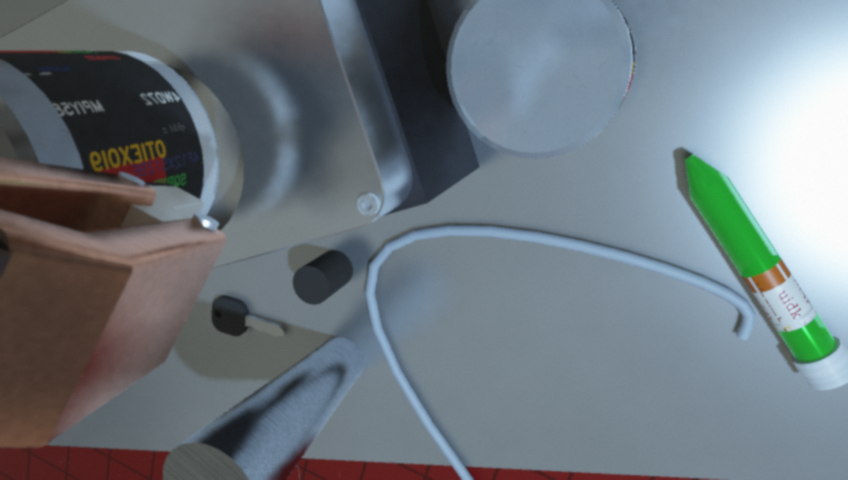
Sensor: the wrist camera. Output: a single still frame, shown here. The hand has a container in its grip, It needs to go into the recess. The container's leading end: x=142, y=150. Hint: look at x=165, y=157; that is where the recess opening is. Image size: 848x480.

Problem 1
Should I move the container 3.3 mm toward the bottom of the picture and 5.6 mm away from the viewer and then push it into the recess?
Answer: Yes. It's already straight, so go ahead.

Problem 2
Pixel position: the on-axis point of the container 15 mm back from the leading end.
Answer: x=97, y=158

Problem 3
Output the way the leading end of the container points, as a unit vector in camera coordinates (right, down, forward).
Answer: [0.31, -0.27, 0.91]

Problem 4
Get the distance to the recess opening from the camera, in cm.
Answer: 19.9 cm

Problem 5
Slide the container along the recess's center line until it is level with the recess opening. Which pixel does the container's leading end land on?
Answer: x=177, y=143
